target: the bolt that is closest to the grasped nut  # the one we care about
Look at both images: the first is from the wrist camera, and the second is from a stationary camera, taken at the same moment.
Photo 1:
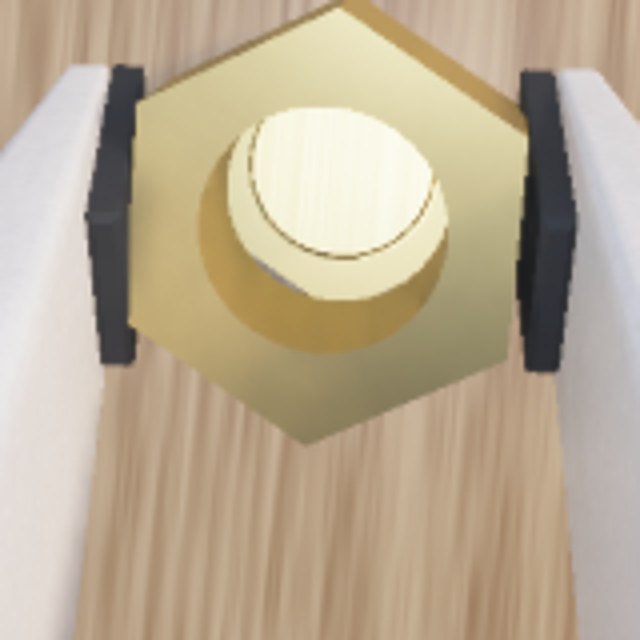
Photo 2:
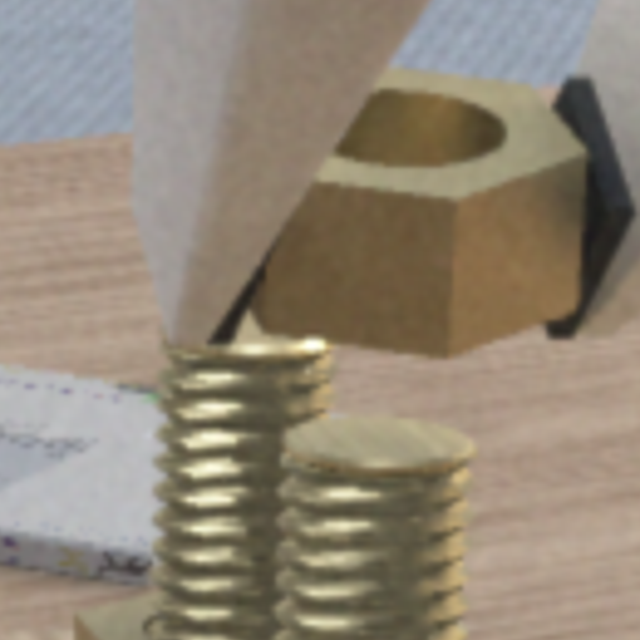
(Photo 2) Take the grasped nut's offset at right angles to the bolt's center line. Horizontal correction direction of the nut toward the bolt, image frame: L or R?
L

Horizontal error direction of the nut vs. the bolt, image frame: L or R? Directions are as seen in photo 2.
R

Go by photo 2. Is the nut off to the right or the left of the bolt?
It's off to the right.

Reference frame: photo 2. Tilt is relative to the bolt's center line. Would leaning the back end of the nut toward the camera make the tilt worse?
Yes

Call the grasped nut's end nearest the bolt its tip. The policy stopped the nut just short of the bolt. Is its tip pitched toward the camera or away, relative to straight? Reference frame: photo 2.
Its tip is pitched away from the camera.

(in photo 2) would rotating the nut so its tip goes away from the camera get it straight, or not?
no

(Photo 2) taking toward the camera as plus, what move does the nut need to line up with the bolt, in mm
-1.6 mm

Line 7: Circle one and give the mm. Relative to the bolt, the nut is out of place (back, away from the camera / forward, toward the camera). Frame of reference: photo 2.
Forward, toward the camera, 1.6 mm
